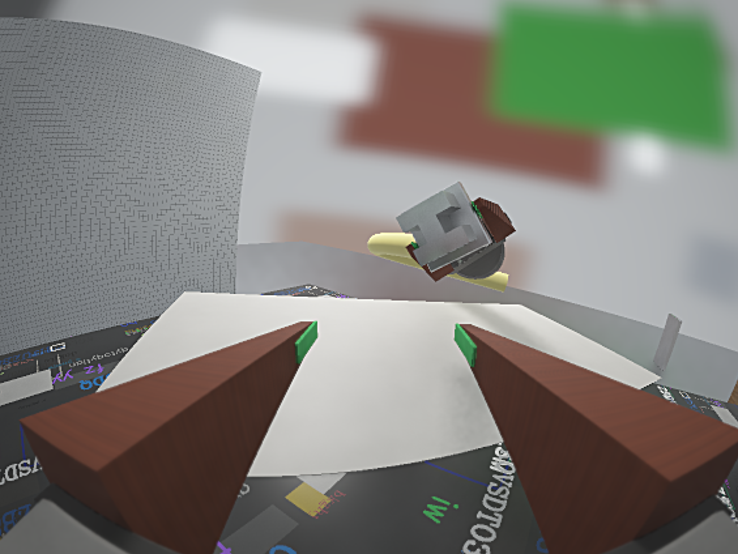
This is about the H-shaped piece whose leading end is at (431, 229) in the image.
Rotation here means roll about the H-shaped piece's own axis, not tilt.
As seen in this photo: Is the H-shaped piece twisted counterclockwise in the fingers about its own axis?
No

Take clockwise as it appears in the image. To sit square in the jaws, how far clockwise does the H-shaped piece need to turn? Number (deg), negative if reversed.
-6

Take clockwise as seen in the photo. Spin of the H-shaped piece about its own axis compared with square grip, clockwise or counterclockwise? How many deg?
Clockwise, 6°

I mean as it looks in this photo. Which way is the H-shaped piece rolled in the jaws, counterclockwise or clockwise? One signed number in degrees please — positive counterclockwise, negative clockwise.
-6
